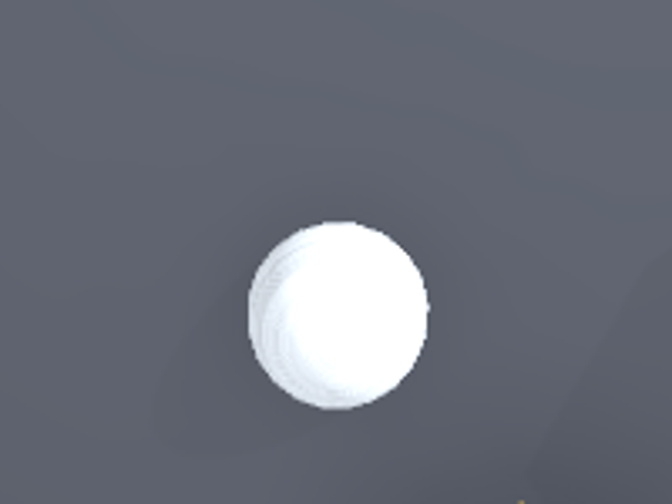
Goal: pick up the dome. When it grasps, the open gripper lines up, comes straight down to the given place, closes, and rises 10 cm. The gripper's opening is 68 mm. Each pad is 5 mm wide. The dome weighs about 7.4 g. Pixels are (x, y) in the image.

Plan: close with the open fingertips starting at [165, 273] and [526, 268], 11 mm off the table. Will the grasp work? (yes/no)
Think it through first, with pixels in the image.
Way in: clear.
The fingers overlap it by 4 mm from their tips.
They meet a corner or a slope.
That's too steep for friction to hold.
Answer: no
